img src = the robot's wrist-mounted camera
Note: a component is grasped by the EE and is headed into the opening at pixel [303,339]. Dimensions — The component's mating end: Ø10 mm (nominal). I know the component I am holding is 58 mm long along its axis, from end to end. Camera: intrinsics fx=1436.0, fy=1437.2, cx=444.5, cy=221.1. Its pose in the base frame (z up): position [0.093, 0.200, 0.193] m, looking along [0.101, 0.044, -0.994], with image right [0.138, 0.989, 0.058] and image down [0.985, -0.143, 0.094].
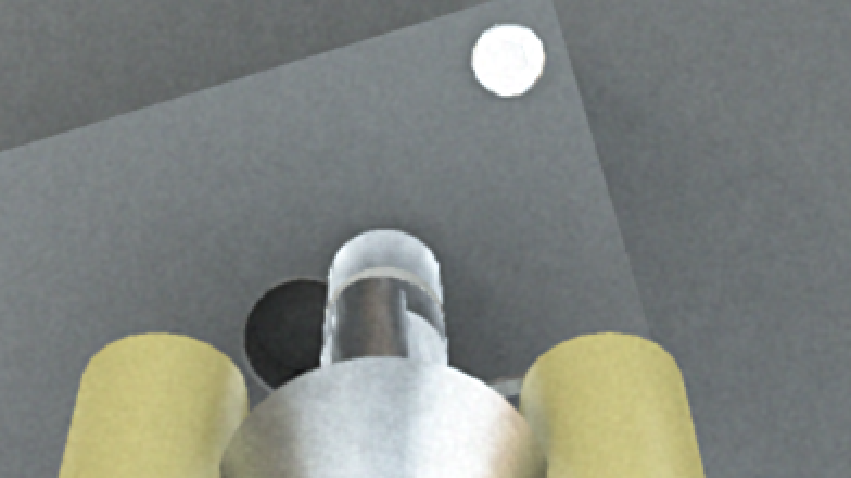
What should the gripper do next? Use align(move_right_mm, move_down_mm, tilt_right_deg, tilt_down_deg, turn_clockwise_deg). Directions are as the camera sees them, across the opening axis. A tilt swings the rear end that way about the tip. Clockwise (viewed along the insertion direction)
align(-7.4, 5.9, 1, -17, 0)

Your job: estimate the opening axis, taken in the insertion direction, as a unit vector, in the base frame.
[0.00, 0.00, -1.00]

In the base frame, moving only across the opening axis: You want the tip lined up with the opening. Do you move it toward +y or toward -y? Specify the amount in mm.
8.2 mm -y

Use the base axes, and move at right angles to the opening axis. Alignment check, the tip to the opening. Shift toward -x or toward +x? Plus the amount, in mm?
4.9 mm +x

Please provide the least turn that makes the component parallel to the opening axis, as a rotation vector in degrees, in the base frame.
[-3, -16, 0]

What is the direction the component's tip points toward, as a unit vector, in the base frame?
[-0.28, 0.06, -0.96]
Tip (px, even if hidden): [384, 279]
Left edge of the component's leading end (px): [332, 279]
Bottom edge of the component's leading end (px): [385, 326]
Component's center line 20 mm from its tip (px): [384, 386]
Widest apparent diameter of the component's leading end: 105 px
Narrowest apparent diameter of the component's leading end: 96 px
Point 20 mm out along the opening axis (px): [293, 384]
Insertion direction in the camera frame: [-0.06, -0.09, 0.99]
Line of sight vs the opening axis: 10.3°
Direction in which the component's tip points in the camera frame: [-0.04, -0.38, 0.93]
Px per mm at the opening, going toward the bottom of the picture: 10.7

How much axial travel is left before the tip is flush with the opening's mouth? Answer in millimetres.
Hard to tell from nearly end-on: probably 0 to 12 mm. A side view would help.
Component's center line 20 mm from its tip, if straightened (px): [389, 314]
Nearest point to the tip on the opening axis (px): [302, 345]
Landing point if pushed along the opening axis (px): [384, 274]
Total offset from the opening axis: 9.5 mm
